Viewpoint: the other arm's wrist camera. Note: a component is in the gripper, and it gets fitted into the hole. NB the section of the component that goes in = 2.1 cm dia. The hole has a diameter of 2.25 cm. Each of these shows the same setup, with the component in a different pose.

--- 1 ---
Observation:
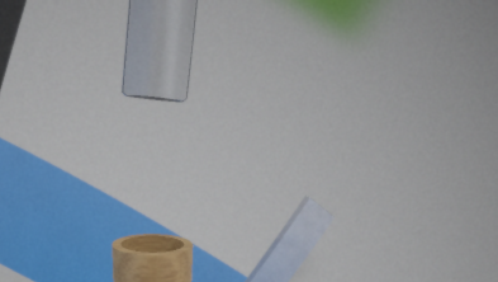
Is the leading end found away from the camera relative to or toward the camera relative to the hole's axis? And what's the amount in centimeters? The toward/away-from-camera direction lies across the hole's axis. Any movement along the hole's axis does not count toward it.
0.7 cm toward

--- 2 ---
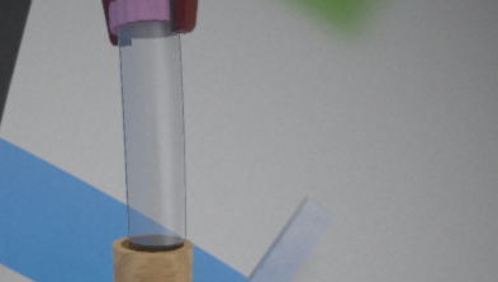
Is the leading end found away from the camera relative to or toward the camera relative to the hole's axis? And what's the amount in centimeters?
0.2 cm away

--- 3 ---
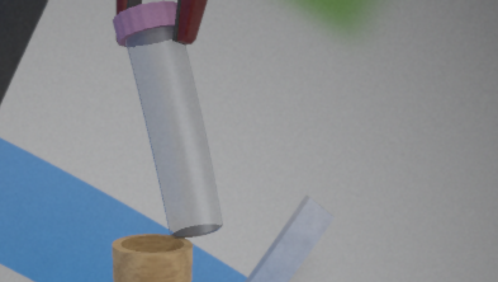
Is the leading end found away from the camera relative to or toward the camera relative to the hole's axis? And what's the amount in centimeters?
1.3 cm away

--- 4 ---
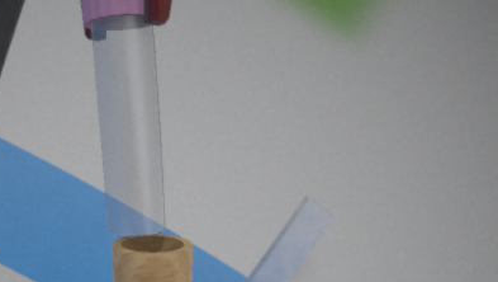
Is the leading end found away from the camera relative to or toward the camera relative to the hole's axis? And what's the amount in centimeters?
0.5 cm away

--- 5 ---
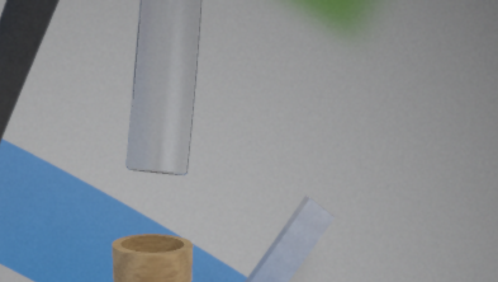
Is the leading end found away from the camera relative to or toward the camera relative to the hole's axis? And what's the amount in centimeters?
0.2 cm toward

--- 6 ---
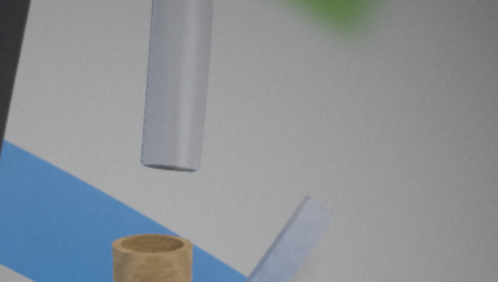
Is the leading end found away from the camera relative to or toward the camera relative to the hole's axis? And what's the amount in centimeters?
0.5 cm away

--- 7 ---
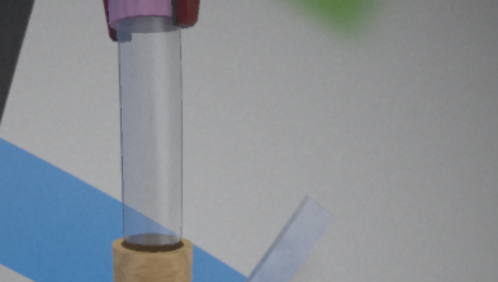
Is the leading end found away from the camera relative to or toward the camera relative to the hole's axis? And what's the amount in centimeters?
0.0 cm

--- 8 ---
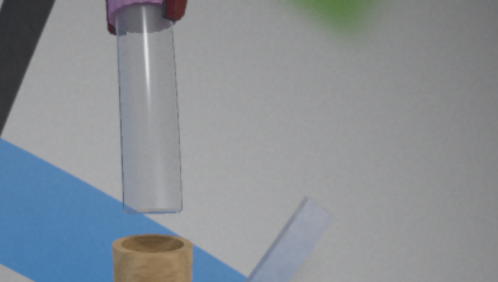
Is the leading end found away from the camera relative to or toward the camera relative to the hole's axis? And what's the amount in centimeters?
0.0 cm
